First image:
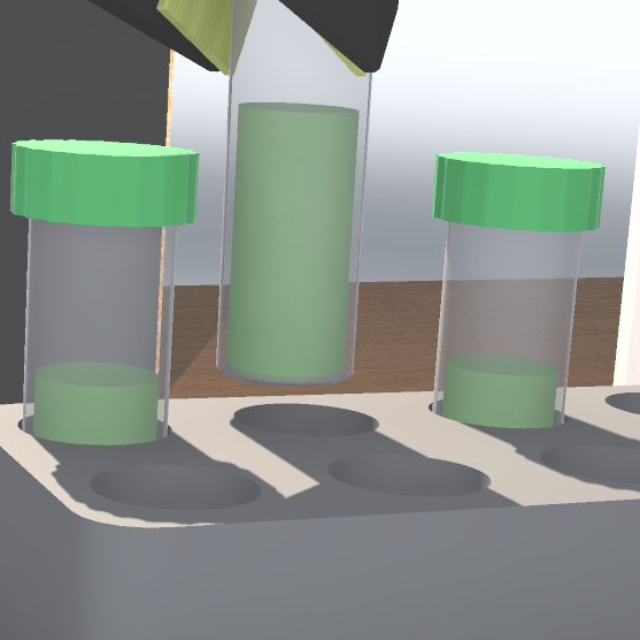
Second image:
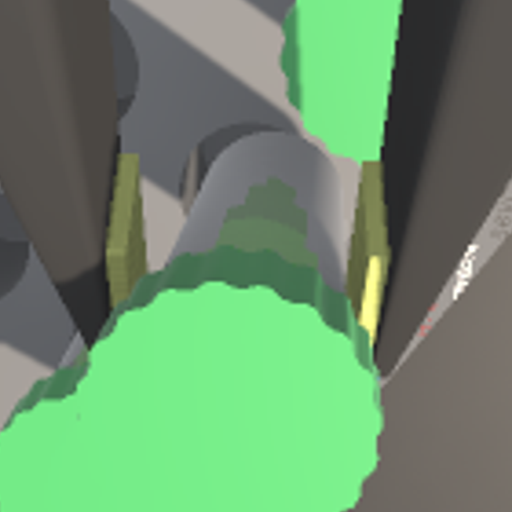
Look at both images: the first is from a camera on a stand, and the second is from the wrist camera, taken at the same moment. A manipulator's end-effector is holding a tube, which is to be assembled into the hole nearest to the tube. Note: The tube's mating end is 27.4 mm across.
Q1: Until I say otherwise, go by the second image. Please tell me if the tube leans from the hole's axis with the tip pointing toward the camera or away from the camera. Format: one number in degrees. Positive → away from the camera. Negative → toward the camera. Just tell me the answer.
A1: 1
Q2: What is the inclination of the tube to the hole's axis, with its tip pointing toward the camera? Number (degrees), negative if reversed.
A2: -1
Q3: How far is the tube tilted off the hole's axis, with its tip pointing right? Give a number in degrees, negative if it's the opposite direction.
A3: 1
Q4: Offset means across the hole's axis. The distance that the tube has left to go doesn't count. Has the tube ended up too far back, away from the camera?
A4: No
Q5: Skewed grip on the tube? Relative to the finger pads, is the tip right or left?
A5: Right
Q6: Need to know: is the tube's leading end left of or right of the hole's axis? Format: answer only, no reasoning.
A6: Right
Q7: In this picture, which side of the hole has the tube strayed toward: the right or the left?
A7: It has strayed toward the right.
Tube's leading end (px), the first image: [284, 372]
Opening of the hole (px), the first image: [306, 419]
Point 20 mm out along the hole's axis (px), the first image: [313, 320]
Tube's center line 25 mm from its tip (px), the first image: [291, 248]
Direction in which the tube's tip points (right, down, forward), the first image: [-0.05, 0.97, 0.24]
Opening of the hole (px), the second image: [251, 193]
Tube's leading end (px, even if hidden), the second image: [273, 199]
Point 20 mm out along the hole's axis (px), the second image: [243, 224]
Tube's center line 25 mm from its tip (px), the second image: [265, 238]
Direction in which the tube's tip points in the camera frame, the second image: [0.07, -0.35, 0.93]
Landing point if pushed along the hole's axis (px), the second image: [275, 187]
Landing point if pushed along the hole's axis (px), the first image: [281, 416]
